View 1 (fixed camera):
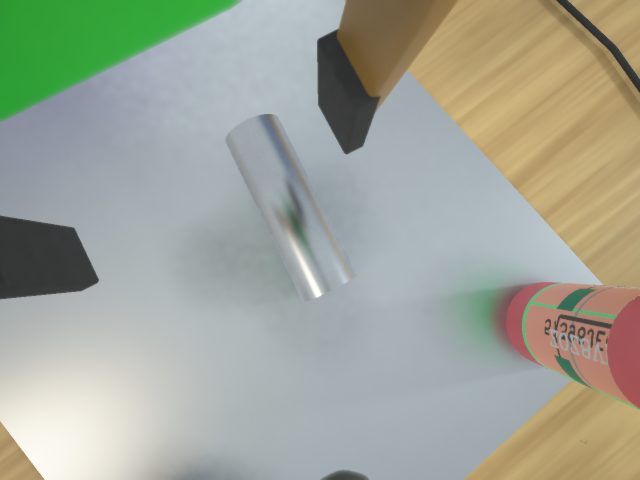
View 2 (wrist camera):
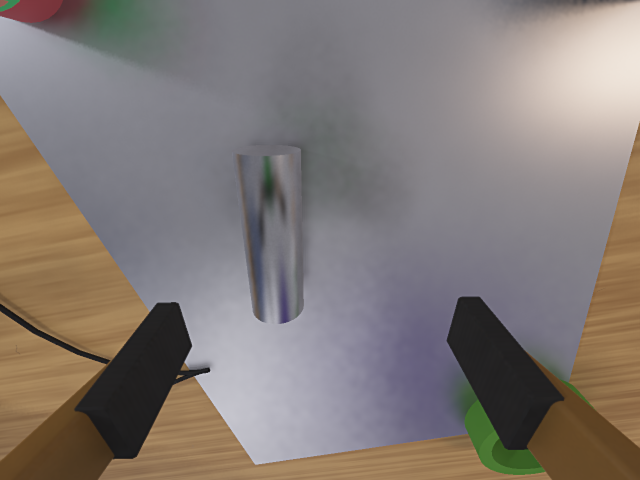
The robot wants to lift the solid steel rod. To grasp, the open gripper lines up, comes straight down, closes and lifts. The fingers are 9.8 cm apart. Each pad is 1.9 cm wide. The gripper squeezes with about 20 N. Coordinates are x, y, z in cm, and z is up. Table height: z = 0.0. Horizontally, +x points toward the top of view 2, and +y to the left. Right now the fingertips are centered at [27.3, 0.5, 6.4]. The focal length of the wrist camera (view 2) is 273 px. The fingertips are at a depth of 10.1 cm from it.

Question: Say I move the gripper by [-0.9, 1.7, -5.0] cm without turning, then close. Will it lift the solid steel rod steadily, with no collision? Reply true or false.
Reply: true

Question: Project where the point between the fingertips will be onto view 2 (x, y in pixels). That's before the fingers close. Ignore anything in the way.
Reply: [288, 269]

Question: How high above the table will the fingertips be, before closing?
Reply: 1.4 cm

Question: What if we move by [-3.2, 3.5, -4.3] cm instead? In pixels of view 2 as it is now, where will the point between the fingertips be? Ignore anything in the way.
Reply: [256, 310]

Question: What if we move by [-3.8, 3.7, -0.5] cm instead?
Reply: [237, 378]
